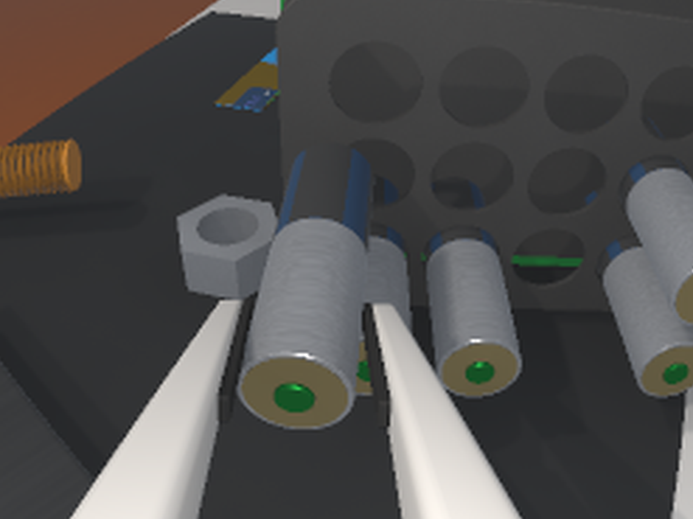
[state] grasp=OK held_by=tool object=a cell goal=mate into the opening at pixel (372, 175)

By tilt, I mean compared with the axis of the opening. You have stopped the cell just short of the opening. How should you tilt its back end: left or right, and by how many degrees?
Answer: Right, 4°
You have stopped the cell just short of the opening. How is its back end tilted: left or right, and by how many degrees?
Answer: Left, 4°
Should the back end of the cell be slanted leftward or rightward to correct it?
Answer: It should be slanted rightward.
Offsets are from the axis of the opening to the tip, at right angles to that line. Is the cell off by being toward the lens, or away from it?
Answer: Toward the lens, 4.3 mm.
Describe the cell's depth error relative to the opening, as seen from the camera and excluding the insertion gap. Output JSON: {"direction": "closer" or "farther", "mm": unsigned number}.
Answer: {"direction": "closer", "mm": 4.3}
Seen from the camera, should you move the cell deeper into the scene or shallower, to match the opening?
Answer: Deeper
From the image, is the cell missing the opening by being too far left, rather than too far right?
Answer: Yes
